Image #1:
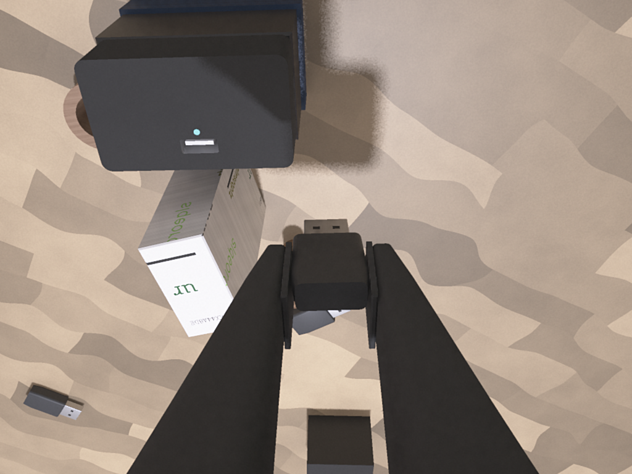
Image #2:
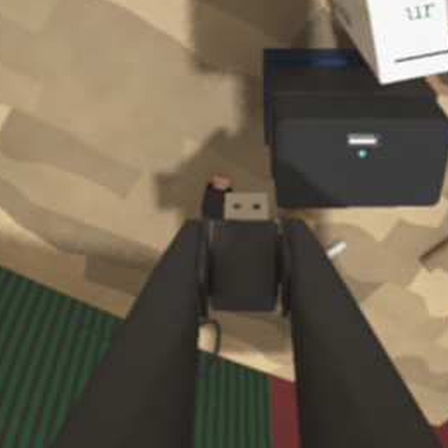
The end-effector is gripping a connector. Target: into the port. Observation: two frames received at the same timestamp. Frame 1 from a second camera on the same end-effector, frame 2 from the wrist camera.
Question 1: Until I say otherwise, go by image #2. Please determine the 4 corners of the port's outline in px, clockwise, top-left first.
(346, 134), (380, 134), (379, 146), (345, 146)
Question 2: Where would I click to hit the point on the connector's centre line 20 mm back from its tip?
(245, 251)
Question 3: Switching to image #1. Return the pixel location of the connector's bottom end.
(325, 226)
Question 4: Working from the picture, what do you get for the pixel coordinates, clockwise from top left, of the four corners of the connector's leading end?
(303, 219), (347, 218), (347, 233), (304, 234)
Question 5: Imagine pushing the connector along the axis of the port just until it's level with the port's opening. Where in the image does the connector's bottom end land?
(325, 155)
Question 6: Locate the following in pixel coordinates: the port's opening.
(199, 146)
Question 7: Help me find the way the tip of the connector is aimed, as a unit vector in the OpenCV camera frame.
[-0.02, -0.44, 0.90]
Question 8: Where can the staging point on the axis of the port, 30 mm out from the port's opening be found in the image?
(180, 191)
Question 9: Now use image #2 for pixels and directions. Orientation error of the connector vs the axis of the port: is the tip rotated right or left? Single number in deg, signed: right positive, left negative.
4
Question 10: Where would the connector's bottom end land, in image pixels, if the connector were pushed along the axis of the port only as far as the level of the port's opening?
(245, 130)
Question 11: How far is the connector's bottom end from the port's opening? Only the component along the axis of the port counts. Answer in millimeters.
43 mm
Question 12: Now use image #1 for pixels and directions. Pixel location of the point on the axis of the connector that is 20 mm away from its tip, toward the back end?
(328, 260)
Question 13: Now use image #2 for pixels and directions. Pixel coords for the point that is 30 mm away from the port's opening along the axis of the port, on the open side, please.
(381, 184)
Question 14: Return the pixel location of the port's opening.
(363, 140)
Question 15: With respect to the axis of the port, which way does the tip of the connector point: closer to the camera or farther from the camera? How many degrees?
9 degrees closer
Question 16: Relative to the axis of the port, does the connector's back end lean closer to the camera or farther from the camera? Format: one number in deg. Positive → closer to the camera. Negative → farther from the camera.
-9
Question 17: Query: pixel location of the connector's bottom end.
(247, 198)
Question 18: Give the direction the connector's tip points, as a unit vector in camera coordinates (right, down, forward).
[0.04, -0.71, 0.71]
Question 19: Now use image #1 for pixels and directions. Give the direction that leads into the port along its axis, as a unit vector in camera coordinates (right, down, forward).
[0.01, -0.58, 0.81]
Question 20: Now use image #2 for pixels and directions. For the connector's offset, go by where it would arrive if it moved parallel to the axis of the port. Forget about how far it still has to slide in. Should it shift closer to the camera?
No
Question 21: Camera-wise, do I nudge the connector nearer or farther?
farther
